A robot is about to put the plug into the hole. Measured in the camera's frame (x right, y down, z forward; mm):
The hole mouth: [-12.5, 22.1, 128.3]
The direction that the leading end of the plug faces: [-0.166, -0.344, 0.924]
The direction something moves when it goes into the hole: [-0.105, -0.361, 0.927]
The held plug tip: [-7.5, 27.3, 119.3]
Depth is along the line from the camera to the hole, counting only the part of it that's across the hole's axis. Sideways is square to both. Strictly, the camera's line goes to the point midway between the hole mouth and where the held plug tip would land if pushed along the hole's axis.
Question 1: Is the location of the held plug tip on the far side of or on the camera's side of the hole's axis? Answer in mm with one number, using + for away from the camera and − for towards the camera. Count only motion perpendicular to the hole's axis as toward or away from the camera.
2

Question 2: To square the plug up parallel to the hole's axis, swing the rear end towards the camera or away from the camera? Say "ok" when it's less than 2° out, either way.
ok

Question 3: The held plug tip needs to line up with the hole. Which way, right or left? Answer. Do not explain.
Left

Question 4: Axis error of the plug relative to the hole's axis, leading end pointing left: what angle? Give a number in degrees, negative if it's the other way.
4
